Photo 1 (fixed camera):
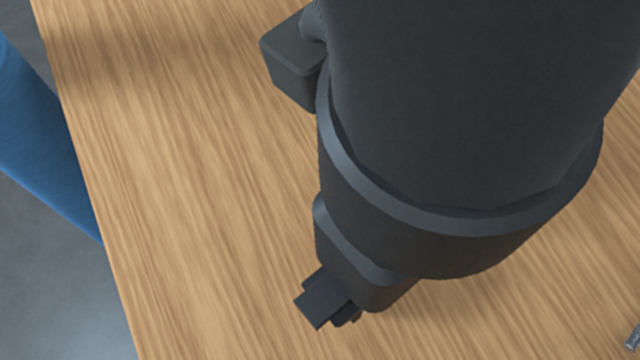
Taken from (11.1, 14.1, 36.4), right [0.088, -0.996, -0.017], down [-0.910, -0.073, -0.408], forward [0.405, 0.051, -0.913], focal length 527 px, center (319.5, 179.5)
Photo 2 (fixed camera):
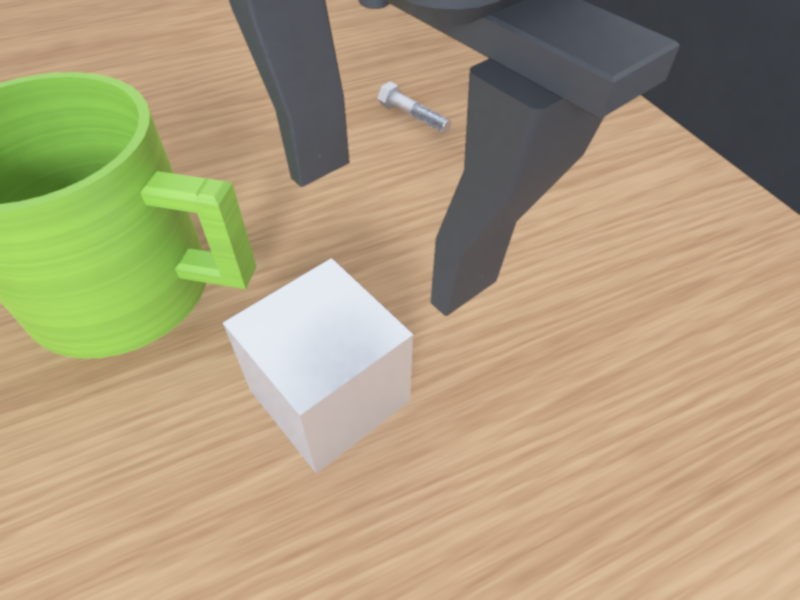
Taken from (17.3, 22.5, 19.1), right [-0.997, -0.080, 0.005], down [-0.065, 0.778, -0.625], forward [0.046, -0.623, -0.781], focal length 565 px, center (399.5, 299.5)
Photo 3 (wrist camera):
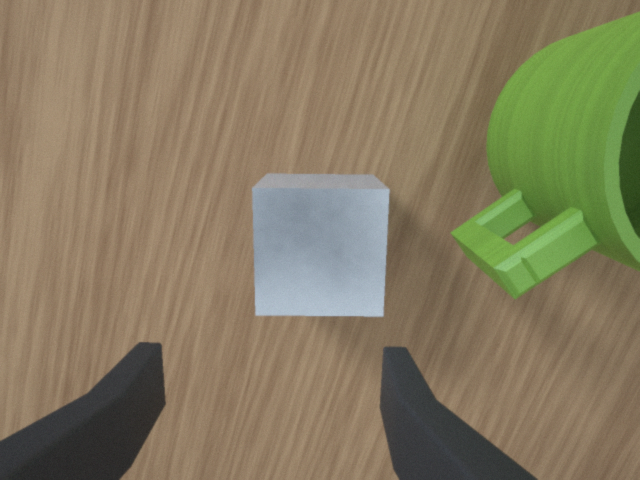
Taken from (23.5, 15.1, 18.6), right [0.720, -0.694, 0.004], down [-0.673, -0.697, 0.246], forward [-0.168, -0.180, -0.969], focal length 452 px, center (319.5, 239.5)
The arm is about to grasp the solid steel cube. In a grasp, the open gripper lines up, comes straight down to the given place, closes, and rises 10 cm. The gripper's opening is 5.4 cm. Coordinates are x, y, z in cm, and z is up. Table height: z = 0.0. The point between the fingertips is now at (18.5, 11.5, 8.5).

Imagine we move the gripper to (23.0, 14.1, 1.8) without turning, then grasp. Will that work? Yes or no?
No
